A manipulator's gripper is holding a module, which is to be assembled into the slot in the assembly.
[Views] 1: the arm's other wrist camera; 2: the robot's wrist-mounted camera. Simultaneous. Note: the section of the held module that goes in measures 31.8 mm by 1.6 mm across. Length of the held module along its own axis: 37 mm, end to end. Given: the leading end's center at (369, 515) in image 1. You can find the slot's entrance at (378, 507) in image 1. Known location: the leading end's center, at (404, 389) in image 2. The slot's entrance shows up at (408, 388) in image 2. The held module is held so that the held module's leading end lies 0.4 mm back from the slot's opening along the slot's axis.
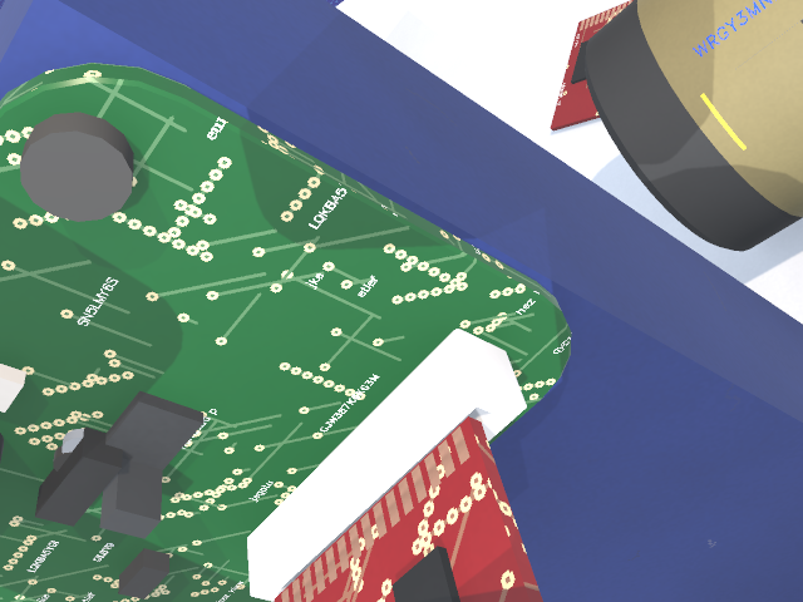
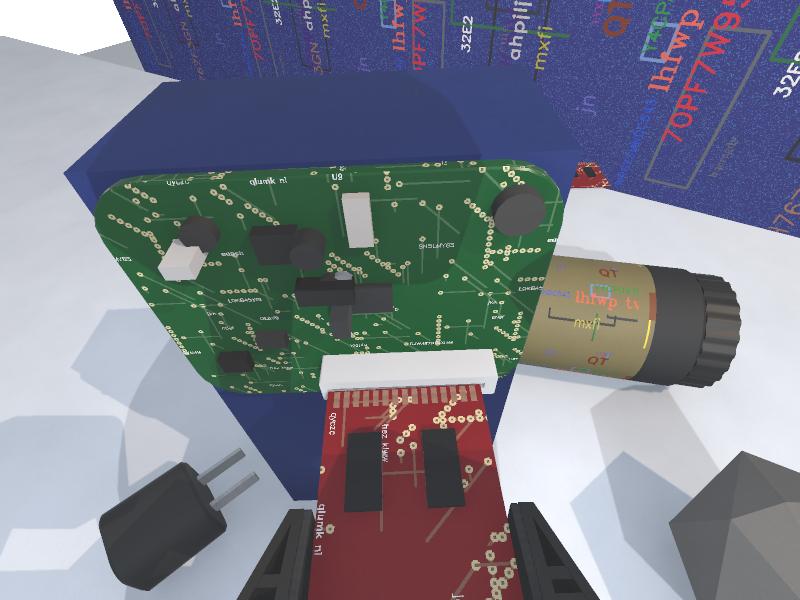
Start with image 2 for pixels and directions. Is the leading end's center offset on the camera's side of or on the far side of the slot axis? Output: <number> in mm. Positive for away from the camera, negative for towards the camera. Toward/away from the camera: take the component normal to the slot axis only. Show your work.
Image 2: leading end at (404, 389), slot at (408, 388)
Image 1: leading end at (369, 515), slot at (378, 507)
Let g be the gap along the axis, d the offset away from image 2's camera, and s the offset to the right in image 2
s ≈ -0.9 mm
In image 2 it looks 0.1 mm out along the axis: 0.86 g + 0.52 d = 0.1
In image 1 it looks -1.0 mm across the axis (right is positive): 0.71 d + 0.7 s = -1.0
Solving: g = 0.4 mm, d = -0.5 mm
Answer: -0.5
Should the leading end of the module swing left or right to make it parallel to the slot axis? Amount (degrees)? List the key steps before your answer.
Leading end at (404, 389)
30 mm back along its center line: (412, 554)
If it were straight, that would be at (409, 554)
The difference has a component of 3.3 px right
At about 6.28 px/mm, that's 3.3 / 6.28 = 0.5 mm
Its back end leans asin(0.5 / 30) = 1° that way, so its leading end points left
Answer: right, 1 deg
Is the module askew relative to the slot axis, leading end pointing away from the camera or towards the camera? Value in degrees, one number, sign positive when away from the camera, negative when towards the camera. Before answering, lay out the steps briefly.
If it were straight, the module would be seen about 59° from end-on
It's seen about 59° from end-on
Its back end leans 59 - 59 = 0°
Answer: 0
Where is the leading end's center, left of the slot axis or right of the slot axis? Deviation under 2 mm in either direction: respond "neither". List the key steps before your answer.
Leading end at (404, 389), slot at (408, 388)
Gap along the axis ≈ 0.4 mm
Pushed straight in, it lands at (404, 387)
Its miss has a component of 4.4 px left
Scale that way ≈ 4.72 px/mm
Offset = 4.4 / 4.72 = 0.9 mm
Answer: neither
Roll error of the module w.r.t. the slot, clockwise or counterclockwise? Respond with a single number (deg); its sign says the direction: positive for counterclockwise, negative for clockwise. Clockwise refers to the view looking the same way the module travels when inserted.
0
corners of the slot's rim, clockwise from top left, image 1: (280, 588), (476, 406), (492, 413), (295, 592)
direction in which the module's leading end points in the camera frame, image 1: [-0.19, -0.65, 0.74]
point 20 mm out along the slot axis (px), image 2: (412, 487)
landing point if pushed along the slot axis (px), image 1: (368, 511)
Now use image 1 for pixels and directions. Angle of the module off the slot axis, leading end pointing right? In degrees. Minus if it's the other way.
-1
